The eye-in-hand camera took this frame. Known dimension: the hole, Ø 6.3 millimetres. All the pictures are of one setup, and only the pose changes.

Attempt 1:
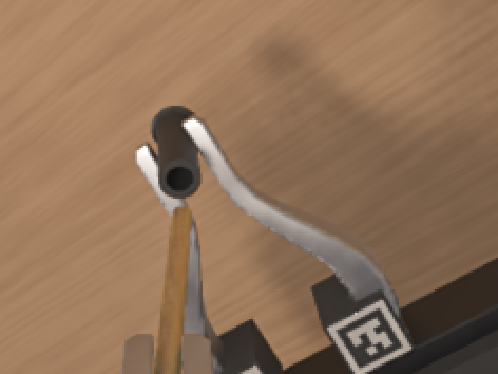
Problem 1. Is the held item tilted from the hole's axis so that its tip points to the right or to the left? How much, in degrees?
right, 6 deg

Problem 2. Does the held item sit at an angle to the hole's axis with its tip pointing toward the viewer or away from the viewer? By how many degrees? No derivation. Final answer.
toward, 4 deg

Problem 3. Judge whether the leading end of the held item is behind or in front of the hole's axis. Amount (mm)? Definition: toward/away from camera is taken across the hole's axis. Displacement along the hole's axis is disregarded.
behind, 3 mm
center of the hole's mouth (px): (179, 179)
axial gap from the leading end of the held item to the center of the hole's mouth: 10 mm

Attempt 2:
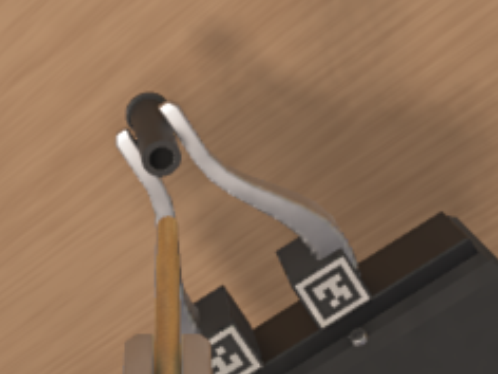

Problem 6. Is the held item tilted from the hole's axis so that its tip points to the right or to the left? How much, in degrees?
right, 8 deg

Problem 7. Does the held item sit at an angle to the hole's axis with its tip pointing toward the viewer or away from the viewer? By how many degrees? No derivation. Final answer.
away, 3 deg

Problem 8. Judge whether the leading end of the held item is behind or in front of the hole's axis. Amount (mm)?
behind, 2 mm
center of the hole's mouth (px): (161, 158)
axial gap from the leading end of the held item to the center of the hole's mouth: 25 mm
